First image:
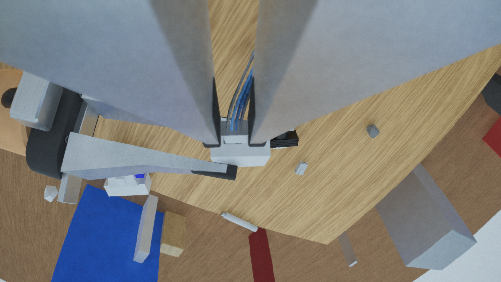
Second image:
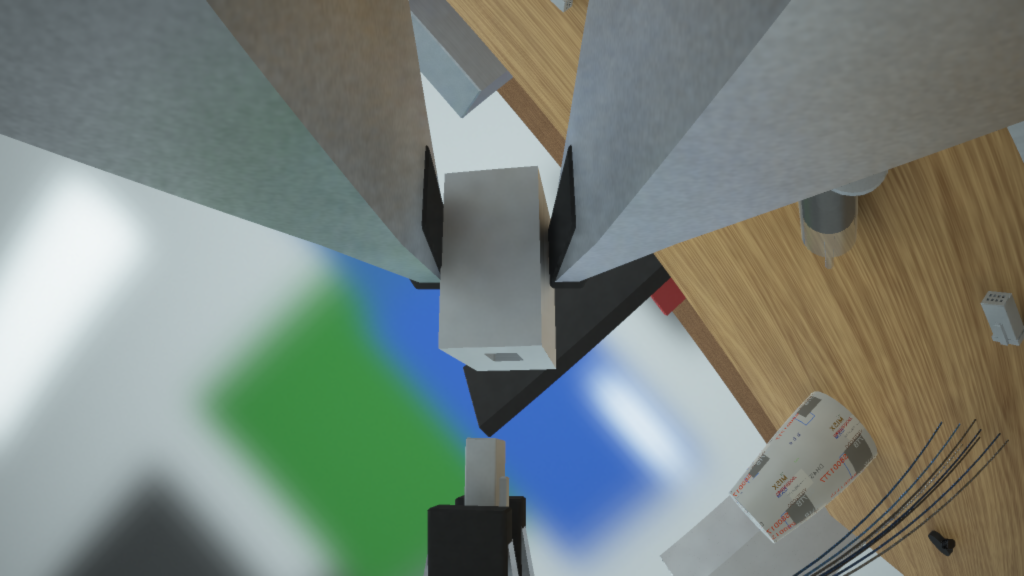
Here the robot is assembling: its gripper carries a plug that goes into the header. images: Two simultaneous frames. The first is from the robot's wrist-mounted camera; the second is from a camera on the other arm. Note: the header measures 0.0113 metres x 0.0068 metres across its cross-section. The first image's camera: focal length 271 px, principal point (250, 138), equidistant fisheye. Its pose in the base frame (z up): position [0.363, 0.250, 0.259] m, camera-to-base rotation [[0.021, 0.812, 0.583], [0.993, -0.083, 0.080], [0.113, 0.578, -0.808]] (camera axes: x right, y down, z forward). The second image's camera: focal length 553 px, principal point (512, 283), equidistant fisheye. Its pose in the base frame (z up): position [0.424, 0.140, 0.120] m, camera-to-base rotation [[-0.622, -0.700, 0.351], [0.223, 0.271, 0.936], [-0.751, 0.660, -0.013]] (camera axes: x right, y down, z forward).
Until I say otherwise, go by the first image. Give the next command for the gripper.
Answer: Swing the plug's rear end 3 degrees to the right, pivoting on its leading end. Shift the plug 1.7 mm to the left and 4.1 mm toward the top of the picture. Then push it straight in.
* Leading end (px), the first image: (235, 137)
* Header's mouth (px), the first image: (232, 138)
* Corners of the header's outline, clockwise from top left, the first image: (223, 133), (242, 132), (242, 144), (223, 144)
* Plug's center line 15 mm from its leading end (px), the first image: (234, 129)
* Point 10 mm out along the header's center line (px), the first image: (232, 133)
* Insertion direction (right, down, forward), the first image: [-0.06, 0.26, 0.96]
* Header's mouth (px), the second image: (504, 357)
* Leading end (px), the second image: (486, 439)
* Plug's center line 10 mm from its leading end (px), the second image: (485, 486)
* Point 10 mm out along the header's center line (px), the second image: (504, 404)
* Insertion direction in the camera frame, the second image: [-0.01, -0.96, 0.28]
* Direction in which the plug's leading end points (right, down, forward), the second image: [0.02, -0.95, 0.32]
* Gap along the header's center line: 17.2 mm
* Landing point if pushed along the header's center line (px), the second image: (486, 358)
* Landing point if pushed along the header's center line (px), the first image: (235, 145)

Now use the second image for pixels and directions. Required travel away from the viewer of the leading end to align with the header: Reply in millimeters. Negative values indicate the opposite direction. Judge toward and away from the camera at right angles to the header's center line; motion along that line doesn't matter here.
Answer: -2.3

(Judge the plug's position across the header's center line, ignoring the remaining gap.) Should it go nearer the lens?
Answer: Yes
